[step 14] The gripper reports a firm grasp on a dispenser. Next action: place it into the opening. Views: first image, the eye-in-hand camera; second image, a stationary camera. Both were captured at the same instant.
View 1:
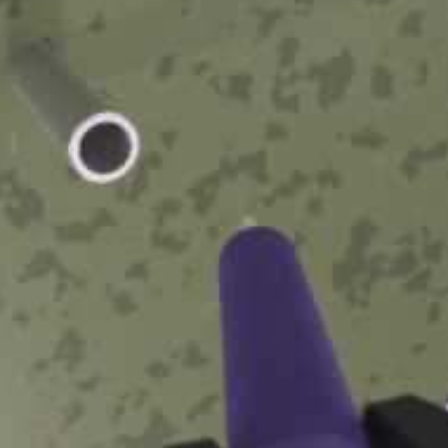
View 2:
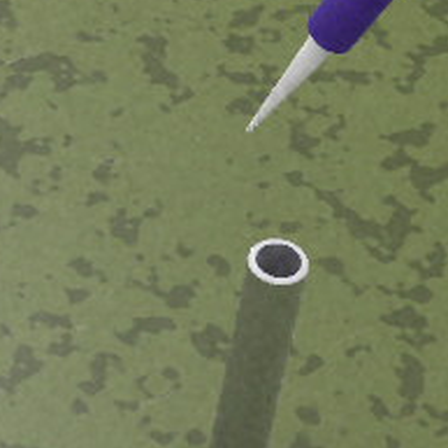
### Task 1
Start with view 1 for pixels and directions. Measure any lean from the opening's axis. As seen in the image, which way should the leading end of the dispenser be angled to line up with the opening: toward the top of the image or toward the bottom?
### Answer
top
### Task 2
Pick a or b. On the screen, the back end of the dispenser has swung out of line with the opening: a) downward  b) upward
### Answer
b
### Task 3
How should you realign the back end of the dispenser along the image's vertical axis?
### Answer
Tilt it down
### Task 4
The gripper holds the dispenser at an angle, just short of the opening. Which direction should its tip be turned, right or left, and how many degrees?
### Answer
Left, 19 degrees
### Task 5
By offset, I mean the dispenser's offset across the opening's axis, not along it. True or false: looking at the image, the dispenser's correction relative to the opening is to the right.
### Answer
False
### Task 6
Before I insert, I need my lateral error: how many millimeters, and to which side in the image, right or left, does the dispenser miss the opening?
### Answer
12.9 mm, right
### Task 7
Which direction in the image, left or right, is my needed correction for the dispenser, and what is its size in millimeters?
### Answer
Left, 12.9 mm
